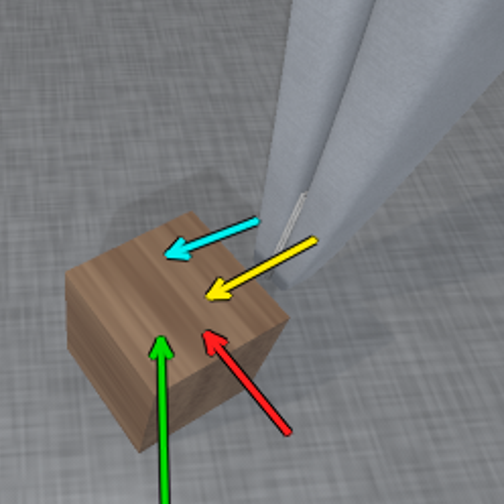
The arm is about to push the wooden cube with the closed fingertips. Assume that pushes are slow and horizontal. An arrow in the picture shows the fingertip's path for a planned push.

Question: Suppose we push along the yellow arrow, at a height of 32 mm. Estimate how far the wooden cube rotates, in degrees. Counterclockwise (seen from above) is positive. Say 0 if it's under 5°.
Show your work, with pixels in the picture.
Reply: The push goes from (313, 240) to (210, 296).
In the picture, it goes mostly left.
The center of mass is at (164, 334). Projected to the push's height, it's at (168, 318).
The push's line passes through the center of mass.
Pushing left, through the center of mass, slides it with almost no turn.
Answer: 0
